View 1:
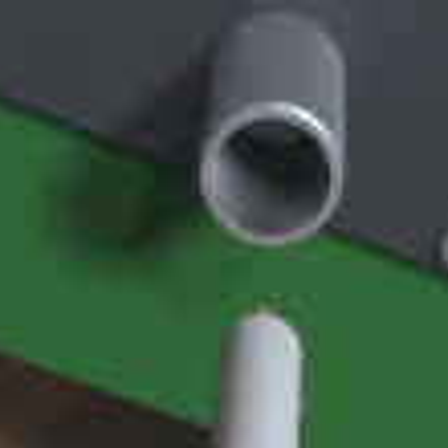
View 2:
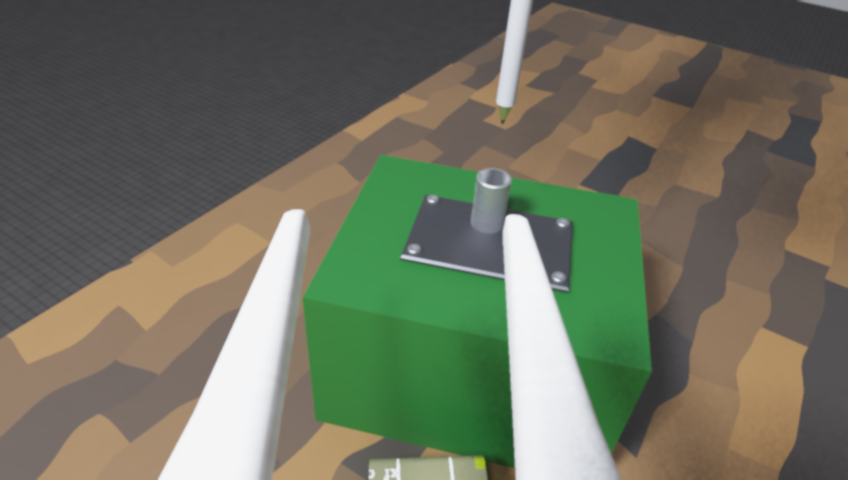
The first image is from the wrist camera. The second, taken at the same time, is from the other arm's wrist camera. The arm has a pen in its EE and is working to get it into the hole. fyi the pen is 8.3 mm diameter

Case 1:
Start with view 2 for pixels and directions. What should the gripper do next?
It's lined up and straight, so slide it straight in.
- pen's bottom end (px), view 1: (263, 303)
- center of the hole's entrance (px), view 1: (271, 178)
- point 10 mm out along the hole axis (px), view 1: (268, 216)
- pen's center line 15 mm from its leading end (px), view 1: (258, 374)
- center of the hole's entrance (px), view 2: (494, 177)
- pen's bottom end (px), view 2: (502, 124)
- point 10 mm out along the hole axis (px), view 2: (497, 159)
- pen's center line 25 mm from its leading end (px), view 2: (510, 71)
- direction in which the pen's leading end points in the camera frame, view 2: [-0.06, 0.76, 0.65]
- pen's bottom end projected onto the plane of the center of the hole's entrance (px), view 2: (493, 176)
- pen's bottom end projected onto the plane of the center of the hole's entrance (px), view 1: (271, 186)

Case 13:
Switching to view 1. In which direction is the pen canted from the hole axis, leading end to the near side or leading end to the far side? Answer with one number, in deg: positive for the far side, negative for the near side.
0
